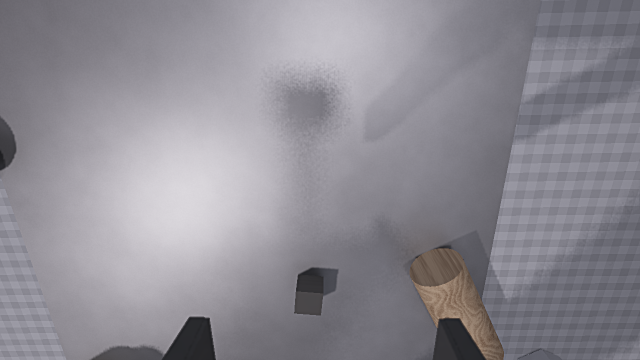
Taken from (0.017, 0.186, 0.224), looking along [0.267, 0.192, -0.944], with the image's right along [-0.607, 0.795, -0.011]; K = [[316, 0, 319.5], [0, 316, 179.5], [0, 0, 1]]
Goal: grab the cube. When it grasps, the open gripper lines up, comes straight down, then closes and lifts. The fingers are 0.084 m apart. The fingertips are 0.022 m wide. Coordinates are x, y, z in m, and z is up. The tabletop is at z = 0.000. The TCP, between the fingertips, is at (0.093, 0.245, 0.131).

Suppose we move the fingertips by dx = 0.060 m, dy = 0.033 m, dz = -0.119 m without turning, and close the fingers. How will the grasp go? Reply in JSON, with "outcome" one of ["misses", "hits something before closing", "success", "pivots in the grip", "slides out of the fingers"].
{"outcome": "success"}
